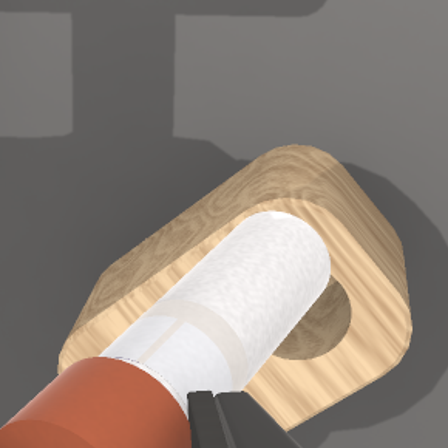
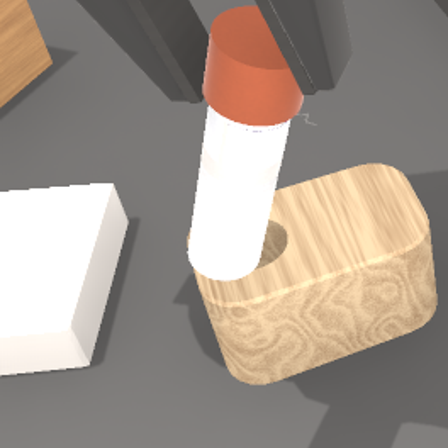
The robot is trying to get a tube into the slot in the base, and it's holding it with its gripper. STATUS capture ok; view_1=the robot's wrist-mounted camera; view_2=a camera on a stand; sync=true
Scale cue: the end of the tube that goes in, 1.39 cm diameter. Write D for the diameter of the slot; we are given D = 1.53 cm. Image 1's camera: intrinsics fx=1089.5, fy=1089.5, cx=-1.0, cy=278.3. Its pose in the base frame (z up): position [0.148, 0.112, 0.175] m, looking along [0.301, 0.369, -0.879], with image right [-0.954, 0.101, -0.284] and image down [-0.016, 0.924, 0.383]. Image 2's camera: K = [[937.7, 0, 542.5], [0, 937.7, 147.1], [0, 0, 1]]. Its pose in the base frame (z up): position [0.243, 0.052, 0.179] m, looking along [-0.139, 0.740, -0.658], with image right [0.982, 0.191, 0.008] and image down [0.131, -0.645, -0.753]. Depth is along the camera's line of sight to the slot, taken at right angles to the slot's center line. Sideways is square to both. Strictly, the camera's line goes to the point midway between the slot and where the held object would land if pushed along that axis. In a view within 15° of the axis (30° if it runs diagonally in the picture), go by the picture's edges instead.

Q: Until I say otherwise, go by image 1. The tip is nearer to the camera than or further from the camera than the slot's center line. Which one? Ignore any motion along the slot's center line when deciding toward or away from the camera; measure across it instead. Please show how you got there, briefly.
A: Image 1: tip at (281, 257), slot at (295, 312)
Image 2: tip at (223, 256), slot at (252, 243)
Let g be the gap along the axis, d the offset away from image 1's camera, and s the offset to the right in image 1
s ≈ -2.8 mm
In image 1 it looks -7.1 mm out along the axis: 0.41 g + 0.91 d + 0.02 s = -7.1
In image 2 it looks -0.8 mm out along the axis: 0.71 g + 0.52 d + 0.47 s = -0.8
Solving: g = 9.5 mm, d = -12.0 mm
=> nearer
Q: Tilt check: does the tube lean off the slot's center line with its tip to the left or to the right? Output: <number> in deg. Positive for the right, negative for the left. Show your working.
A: Tip at (281, 257)
30 mm back along its center line: (180, 364)
If it were straight, that would be at (266, 358)
The difference has a component of 84.9 px to the left
At about 9.3 px/mm, that's 84.9 / 9.3 = 9.1 mm
Its back end leans asin(9.1 / 30) = 18° that way, so its tip points to the right
=> +18
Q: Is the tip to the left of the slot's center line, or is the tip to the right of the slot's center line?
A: left
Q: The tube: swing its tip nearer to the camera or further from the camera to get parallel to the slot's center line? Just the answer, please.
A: further
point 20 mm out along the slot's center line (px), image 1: (288, 376)
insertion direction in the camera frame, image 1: [0.28, -0.38, 0.88]
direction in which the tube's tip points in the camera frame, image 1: [0.56, -0.42, 0.72]
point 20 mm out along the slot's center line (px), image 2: (233, 176)
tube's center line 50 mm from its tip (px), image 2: (258, 66)
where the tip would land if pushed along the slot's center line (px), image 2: (233, 287)
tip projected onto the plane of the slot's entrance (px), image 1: (285, 232)
